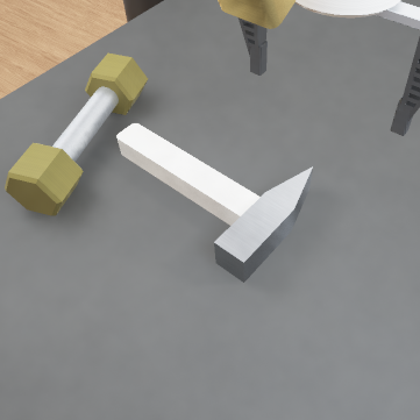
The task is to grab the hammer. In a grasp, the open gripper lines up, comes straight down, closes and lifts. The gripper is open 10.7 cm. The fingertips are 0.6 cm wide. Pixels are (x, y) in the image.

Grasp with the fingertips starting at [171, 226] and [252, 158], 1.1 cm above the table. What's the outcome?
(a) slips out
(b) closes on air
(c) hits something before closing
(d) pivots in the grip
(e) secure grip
d
